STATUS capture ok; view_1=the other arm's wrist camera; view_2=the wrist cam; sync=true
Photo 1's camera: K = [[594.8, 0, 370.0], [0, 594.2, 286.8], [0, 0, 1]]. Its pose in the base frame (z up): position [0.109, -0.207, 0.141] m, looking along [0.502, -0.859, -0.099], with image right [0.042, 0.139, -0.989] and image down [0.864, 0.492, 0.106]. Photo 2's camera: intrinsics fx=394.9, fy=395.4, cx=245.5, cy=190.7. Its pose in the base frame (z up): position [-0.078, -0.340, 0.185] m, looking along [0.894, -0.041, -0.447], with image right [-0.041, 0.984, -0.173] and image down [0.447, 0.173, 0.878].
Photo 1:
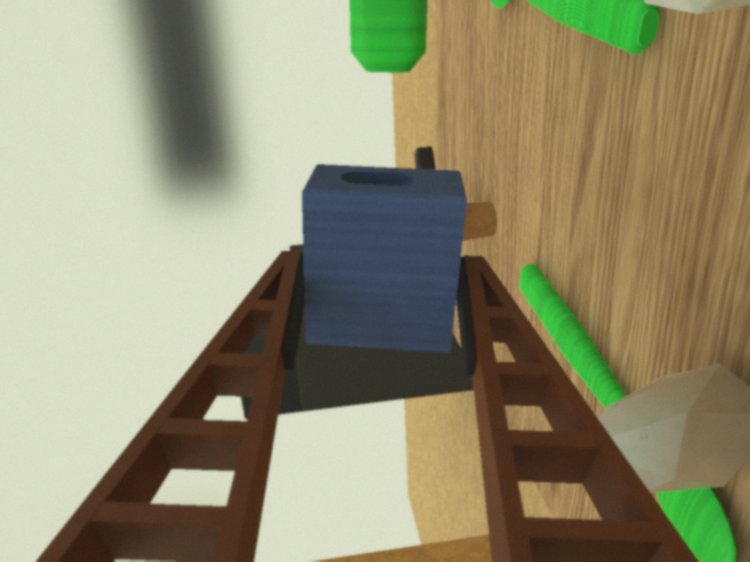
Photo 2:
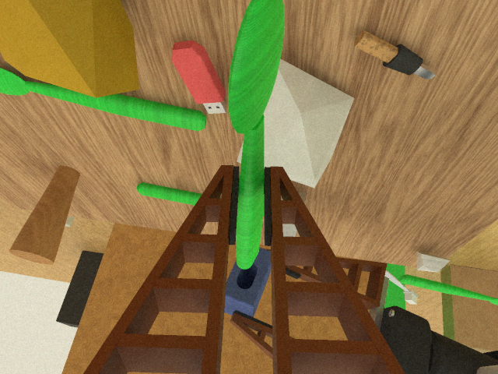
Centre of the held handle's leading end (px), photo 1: (388, 71)
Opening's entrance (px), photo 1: (377, 178)
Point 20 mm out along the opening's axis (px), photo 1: (380, 90)
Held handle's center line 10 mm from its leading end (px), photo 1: (388, 21)
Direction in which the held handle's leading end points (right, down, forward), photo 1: [0.01, 0.88, 0.47]
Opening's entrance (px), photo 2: (247, 275)
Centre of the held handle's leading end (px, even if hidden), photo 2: (247, 258)
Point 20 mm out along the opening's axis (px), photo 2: (248, 263)
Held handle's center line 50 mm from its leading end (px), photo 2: (249, 219)
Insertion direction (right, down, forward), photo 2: [-0.02, 0.52, 0.86]
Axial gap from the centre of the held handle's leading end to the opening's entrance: 24.0 mm
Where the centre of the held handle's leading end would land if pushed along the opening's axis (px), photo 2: (246, 272)
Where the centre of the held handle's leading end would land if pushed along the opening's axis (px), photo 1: (383, 177)
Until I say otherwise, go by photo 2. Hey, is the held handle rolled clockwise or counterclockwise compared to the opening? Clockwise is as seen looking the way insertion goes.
Clockwise
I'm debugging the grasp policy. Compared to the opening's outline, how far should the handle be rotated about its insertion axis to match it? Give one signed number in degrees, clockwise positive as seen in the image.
-6°
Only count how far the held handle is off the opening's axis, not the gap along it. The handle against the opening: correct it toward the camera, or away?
toward the camera
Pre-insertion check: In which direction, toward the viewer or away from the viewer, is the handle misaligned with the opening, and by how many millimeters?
Away from the viewer, 1.7 mm
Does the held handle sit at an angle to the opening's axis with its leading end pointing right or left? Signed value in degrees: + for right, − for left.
1
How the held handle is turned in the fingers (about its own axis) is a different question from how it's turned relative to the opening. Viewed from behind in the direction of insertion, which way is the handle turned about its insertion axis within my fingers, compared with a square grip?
Clockwise
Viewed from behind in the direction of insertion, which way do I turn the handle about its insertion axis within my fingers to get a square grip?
Anticlockwise
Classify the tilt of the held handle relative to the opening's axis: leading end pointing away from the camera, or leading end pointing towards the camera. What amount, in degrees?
Away, 2°
